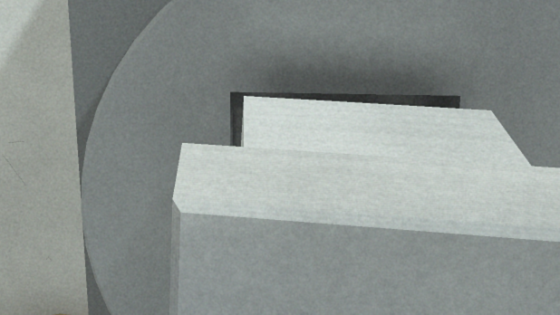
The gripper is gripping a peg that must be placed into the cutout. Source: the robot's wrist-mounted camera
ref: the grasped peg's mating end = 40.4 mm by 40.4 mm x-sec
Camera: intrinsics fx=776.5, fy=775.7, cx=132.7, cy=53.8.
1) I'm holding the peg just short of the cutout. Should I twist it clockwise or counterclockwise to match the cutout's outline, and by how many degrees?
Counterclockwise, 3 degrees.
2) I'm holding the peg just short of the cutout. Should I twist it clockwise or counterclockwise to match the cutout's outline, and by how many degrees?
Counterclockwise, 3 degrees.
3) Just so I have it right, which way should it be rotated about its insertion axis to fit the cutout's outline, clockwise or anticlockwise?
Anticlockwise
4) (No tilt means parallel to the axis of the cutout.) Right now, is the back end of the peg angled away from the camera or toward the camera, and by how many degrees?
Away from the camera, 3 degrees
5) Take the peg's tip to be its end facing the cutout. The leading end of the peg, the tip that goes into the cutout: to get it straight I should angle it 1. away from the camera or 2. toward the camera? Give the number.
1
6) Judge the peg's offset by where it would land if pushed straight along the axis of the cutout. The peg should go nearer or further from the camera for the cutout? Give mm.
Further, 2.8 mm.
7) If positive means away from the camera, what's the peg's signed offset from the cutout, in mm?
-2.8 mm
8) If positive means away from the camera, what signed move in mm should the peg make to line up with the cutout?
+2.8 mm
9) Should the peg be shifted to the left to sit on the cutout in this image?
Yes
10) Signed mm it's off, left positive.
-2.0 mm
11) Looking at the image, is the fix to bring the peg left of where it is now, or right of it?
The fix is to bring it left.
